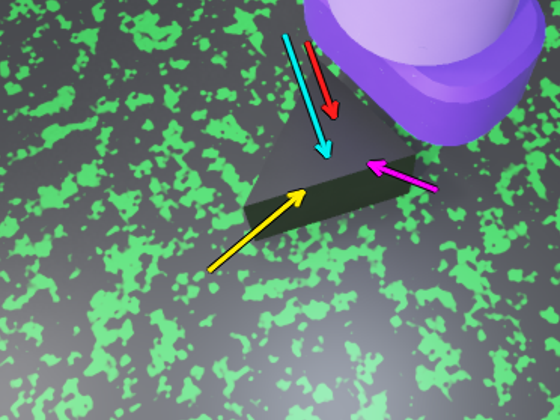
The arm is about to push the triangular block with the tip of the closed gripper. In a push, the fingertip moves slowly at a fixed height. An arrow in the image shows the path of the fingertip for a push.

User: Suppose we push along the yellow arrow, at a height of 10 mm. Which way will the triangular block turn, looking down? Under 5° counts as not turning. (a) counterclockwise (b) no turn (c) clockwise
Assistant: b
